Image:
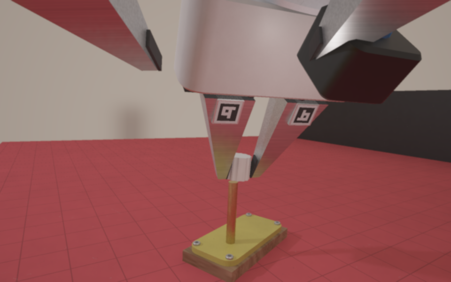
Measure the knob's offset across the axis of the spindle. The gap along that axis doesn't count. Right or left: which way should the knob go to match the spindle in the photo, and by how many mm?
Left, 2.4 mm
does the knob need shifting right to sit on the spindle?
no
